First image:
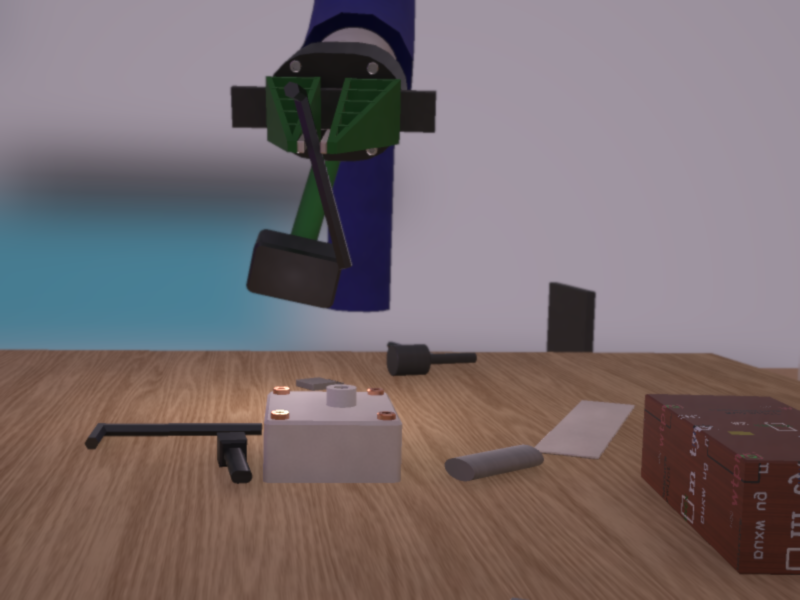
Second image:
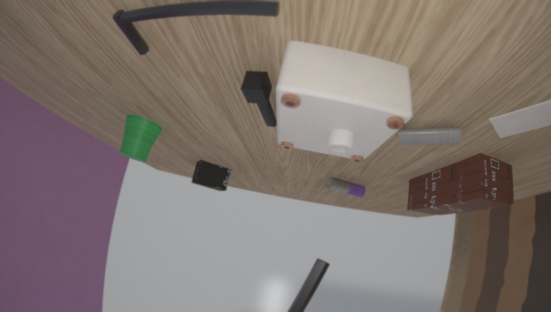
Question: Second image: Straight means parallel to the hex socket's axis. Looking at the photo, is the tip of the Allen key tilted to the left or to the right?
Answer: To the right.
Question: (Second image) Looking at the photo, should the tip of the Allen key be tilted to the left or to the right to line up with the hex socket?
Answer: To the left.
